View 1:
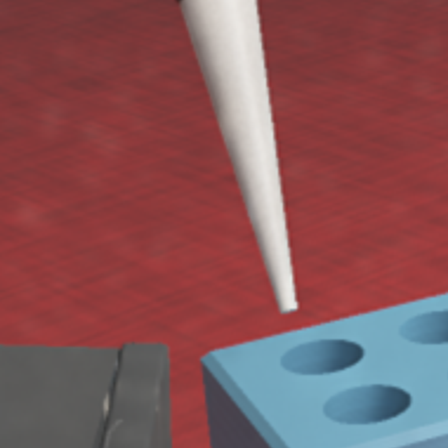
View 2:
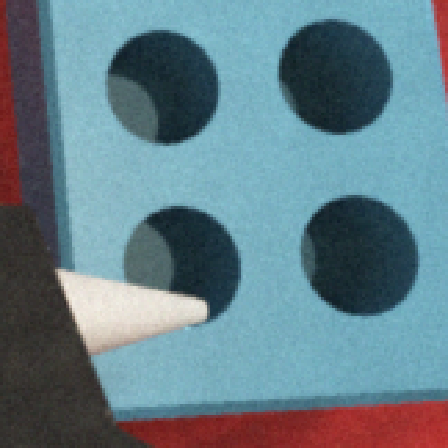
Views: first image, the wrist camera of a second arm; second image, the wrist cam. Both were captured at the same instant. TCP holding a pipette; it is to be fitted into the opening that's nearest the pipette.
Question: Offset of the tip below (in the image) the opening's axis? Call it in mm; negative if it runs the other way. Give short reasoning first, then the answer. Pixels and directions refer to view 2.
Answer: Tip at (197, 310), opening at (182, 266)
Gap along the axis ≈ 7.5 mm
Pushed straight in, it lands at (184, 309)
Its miss has a component of 42.9 px toward the bottom of the picture
Scale that way ≈ 10.72 px/mm
Offset = 42.9 / 10.72 = 4.0 mm
Answer: +4.0
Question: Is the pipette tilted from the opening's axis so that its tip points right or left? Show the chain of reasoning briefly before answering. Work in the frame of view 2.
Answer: Tip at (197, 310)
20 mm back along its center line: (100, 315)
If it were straight, that would be at (235, 316)
The difference has a component of 129.8 px left
At about 11.99 px/mm, that's 129.8 / 11.99 = 10.8 mm
Its back end leans asin(10.8 / 20) = 33° that way, so its tip points right
Answer: right
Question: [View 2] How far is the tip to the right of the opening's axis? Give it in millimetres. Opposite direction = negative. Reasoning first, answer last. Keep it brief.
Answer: Tip at (197, 310), opening at (182, 266)
Gap along the axis ≈ 7.5 mm
Pushed straight in, it lands at (184, 309)
Its miss has a component of 0.5 px right
Scale that way ≈ 10.29 px/mm
Offset = 0.5 / 10.29 = 0.0 mm
Answer: 0.0
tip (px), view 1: (288, 311)
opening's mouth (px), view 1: (322, 356)
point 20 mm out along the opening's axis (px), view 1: (308, 217)
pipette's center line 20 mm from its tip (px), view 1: (256, 169)
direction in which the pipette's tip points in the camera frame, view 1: [0.26, 0.91, -0.33]
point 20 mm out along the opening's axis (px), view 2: (216, 266)
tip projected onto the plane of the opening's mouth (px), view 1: (293, 363)
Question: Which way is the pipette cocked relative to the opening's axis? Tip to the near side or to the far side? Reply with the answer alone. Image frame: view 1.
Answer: near side
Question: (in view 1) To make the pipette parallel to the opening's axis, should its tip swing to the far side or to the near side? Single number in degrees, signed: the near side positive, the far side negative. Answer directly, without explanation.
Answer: -32
